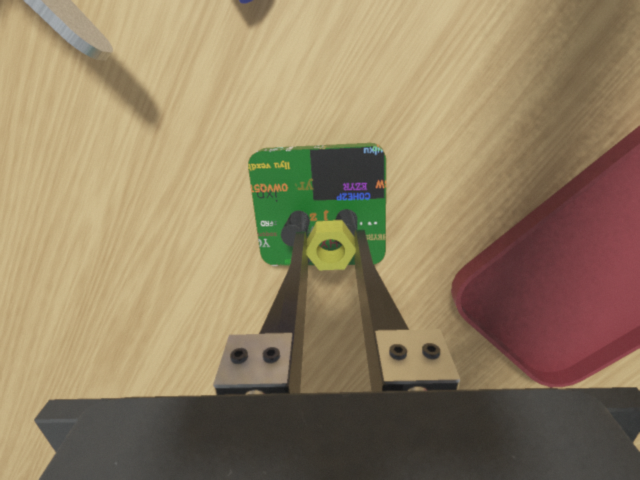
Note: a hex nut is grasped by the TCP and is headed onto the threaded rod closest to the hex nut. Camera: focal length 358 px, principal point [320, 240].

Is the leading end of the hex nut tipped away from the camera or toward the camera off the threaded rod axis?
Toward

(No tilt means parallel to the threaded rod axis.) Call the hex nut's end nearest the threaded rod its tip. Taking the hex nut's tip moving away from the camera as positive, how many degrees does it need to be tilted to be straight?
7°

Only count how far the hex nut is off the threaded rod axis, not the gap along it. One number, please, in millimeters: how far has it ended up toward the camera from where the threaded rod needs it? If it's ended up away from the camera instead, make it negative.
+1.2 mm

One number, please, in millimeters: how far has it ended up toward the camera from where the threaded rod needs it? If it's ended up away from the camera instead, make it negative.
+1.2 mm

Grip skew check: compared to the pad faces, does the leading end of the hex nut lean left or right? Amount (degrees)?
Right, 1°
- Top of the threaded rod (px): [344, 235]
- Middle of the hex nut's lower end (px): [330, 239]
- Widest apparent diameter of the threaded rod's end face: 24 px
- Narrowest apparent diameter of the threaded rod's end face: 22 px
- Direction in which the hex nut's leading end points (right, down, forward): [0.02, -0.51, 0.86]
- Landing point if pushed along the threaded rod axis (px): [332, 230]
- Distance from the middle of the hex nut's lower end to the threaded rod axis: 6.4 mm
